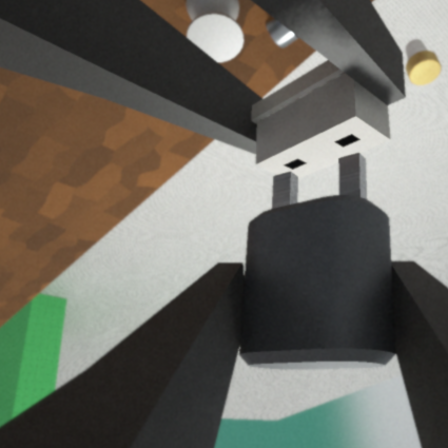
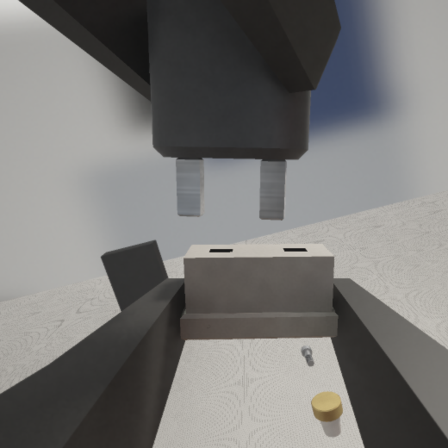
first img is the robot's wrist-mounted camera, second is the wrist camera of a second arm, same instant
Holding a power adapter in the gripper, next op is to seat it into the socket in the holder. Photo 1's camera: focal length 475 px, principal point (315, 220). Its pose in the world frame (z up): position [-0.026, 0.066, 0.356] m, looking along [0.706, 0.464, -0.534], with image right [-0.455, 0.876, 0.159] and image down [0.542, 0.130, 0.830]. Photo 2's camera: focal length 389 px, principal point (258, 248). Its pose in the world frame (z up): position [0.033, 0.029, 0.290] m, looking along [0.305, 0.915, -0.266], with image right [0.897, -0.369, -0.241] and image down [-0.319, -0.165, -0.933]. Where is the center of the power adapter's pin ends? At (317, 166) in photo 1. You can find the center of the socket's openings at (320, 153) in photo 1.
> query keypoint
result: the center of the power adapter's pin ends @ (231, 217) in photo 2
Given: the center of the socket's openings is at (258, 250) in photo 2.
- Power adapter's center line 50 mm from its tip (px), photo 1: (315, 347)
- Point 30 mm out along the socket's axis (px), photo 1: (321, 242)
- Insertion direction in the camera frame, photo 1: [-0.01, -0.93, 0.36]
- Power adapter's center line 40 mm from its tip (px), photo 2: (231, 53)
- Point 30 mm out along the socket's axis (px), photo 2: (258, 146)
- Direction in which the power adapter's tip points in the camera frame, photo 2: [-0.02, 0.97, 0.23]
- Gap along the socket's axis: 11.2 mm
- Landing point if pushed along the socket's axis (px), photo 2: (231, 258)
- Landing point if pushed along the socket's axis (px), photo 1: (317, 132)

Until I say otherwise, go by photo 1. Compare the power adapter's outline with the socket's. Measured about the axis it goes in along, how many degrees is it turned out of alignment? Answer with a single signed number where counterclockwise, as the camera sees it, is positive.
-10 degrees

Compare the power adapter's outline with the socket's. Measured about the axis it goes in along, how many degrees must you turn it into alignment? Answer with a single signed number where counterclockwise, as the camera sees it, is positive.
+10 degrees

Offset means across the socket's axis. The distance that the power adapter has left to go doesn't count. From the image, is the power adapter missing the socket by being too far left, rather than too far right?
Yes

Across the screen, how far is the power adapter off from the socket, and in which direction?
0.8 mm to the left

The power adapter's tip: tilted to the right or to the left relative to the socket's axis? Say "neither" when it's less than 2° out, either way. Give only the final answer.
neither

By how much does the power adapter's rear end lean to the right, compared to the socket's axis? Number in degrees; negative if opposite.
-1

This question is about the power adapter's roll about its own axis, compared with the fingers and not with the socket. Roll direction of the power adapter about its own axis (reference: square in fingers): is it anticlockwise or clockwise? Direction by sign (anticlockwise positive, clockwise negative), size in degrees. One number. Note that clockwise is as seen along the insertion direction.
31

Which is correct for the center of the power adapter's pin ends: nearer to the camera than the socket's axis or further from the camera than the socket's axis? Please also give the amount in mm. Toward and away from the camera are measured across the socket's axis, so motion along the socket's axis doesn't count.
Nearer, 12.5 mm

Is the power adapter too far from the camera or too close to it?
Too close to the camera, by 12.5 mm.

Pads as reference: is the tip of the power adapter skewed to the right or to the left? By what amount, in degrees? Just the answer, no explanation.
Right, 1°

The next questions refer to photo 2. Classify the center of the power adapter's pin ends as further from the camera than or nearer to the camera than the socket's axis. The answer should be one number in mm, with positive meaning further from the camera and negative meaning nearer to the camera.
-10.0

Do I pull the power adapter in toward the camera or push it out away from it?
Push it out away from the camera, 10.0 mm.
